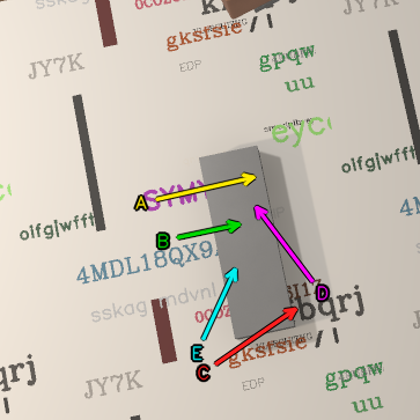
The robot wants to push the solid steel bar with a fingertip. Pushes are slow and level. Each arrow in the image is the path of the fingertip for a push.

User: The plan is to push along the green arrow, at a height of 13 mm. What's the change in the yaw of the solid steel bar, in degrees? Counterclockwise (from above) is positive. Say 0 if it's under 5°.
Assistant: -22
